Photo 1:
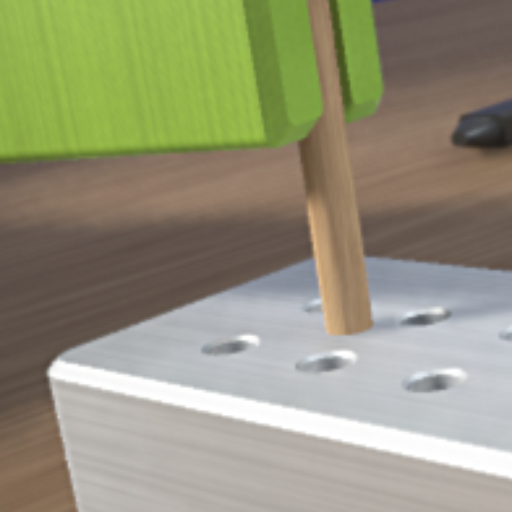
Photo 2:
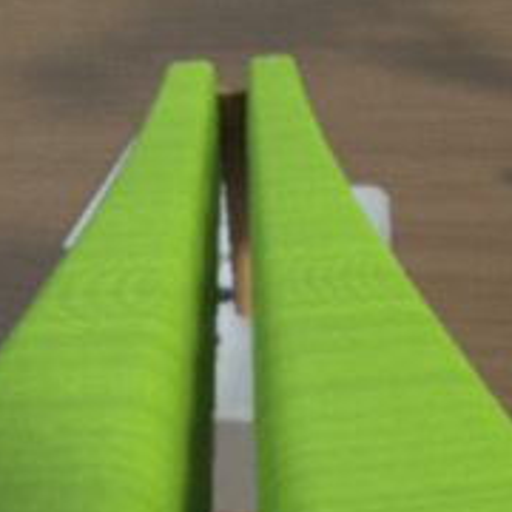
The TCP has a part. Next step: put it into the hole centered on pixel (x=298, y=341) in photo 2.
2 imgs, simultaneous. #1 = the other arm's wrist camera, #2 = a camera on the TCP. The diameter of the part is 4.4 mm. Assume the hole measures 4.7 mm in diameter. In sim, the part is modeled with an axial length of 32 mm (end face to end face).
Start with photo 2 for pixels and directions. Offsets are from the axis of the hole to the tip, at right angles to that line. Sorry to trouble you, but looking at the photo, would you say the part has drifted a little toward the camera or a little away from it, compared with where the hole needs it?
away

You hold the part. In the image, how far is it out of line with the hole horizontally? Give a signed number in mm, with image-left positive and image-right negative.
+6.0 mm
